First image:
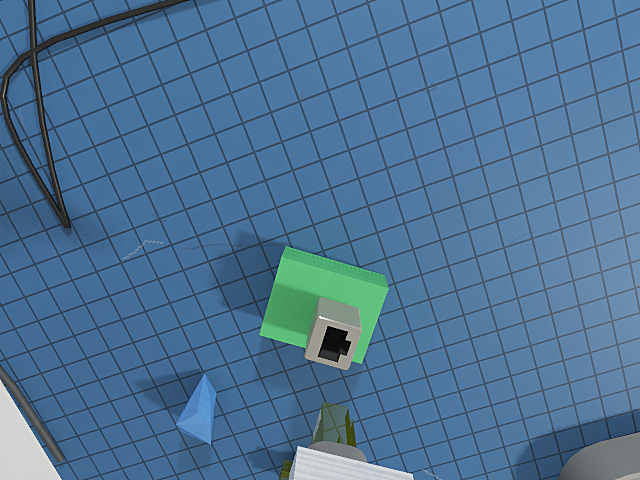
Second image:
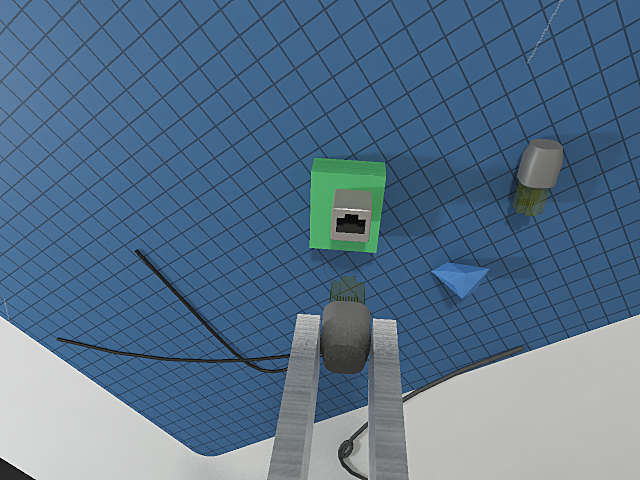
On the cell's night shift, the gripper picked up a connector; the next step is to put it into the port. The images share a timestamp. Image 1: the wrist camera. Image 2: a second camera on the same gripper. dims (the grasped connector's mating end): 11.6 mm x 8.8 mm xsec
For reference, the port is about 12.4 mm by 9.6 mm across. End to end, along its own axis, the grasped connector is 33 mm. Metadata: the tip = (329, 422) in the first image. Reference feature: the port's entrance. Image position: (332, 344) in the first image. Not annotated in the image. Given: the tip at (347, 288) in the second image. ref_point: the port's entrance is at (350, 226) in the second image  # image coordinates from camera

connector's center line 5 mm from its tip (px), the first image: (330, 436)
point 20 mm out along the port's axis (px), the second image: (349, 253)
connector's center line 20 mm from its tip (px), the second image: (345, 328)
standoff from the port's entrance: 40.1 mm
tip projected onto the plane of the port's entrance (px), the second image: (351, 226)
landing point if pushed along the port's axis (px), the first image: (331, 344)
